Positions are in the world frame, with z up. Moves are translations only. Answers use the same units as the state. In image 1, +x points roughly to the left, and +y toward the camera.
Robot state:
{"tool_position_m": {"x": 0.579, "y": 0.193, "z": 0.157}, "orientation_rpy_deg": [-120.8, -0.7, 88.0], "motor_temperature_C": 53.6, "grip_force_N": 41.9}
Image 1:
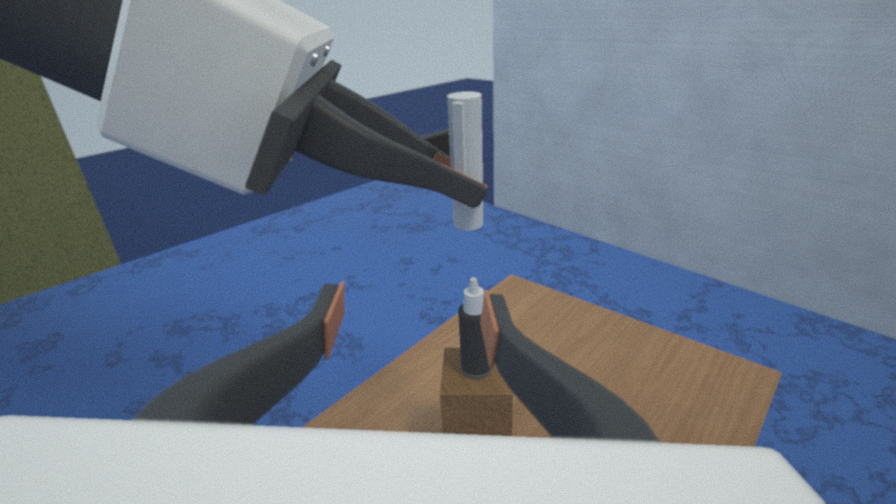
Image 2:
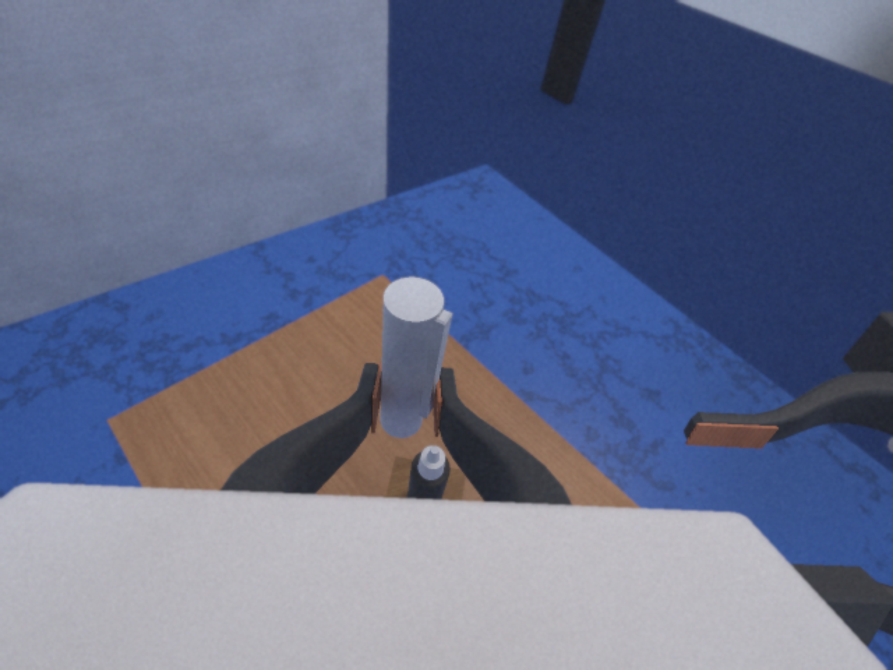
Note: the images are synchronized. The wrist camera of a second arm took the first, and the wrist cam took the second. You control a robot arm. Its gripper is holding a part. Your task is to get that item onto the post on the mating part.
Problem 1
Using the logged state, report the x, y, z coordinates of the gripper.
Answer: {"x": 0.579, "y": 0.193, "z": 0.157}

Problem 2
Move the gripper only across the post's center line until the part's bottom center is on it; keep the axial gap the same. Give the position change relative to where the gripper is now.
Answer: {"x": 0.001, "y": 0.013, "z": 0.000}
